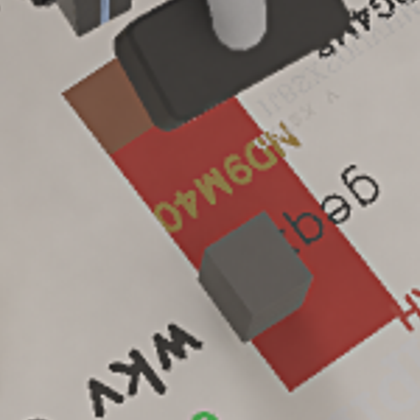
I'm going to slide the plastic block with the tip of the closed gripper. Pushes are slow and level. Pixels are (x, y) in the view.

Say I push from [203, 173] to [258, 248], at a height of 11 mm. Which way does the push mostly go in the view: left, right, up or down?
down

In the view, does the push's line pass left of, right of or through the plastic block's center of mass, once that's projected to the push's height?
Right of it

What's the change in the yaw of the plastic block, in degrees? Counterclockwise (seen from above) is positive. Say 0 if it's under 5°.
-9
